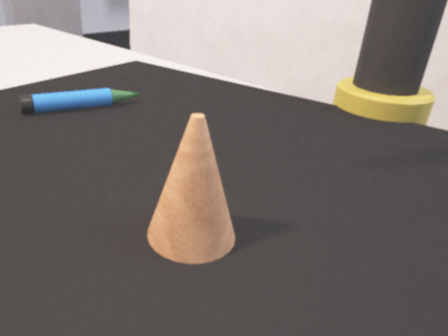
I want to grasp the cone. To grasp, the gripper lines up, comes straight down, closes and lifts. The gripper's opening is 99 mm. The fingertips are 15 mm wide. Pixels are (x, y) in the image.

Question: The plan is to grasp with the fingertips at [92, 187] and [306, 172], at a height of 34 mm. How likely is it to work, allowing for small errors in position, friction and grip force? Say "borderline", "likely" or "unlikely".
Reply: likely
